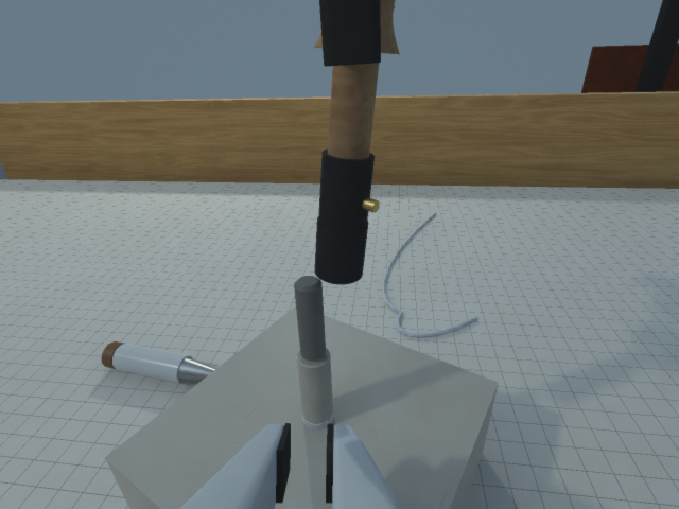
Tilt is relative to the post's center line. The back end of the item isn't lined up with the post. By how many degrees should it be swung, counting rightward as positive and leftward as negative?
-5.8°

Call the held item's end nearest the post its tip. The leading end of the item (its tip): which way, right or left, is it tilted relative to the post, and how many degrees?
Left, 5.8°

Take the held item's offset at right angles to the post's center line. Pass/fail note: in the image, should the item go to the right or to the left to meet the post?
To the left

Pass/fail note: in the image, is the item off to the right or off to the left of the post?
Off to the right

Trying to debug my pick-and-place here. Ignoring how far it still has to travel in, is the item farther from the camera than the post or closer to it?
Closer

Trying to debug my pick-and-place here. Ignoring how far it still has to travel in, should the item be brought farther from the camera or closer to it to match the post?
Farther
